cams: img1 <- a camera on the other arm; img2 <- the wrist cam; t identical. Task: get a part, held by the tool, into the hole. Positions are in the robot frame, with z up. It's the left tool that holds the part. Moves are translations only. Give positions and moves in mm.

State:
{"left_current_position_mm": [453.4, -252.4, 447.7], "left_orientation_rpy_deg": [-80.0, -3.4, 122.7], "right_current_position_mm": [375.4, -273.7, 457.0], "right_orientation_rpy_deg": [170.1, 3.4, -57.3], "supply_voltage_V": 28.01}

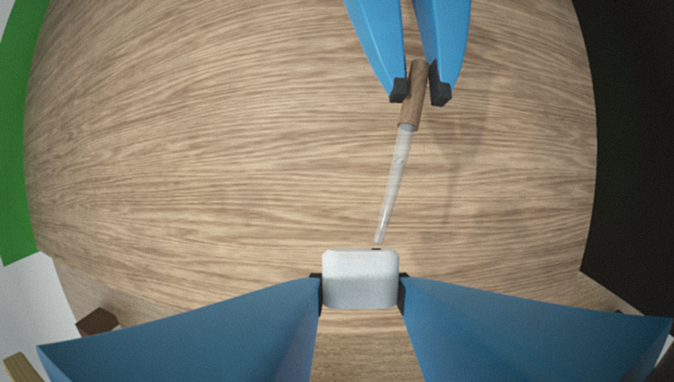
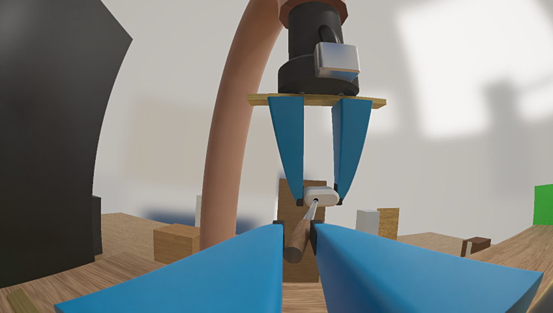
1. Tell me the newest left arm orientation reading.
[-80.0, -3.4, 122.7]
